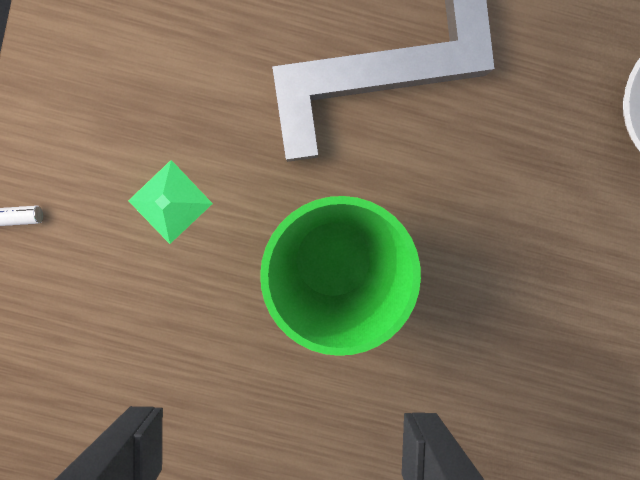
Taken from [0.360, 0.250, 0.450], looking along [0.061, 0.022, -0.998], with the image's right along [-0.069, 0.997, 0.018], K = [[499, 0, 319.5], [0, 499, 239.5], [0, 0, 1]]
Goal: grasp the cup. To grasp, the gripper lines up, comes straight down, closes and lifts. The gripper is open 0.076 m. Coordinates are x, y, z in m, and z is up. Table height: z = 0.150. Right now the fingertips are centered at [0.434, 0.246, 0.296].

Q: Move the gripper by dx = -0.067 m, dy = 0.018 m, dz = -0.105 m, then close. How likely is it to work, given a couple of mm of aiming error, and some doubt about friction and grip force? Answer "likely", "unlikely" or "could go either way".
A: likely

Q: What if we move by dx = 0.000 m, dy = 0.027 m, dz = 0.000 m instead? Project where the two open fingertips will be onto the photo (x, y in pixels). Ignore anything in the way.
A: [248, 443] and [486, 448]

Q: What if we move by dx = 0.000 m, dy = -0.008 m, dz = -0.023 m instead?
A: [159, 408] and [368, 412]

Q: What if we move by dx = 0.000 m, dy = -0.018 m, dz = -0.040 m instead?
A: [148, 389] and [340, 393]

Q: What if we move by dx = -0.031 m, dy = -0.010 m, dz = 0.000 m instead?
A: [134, 341] and [377, 347]
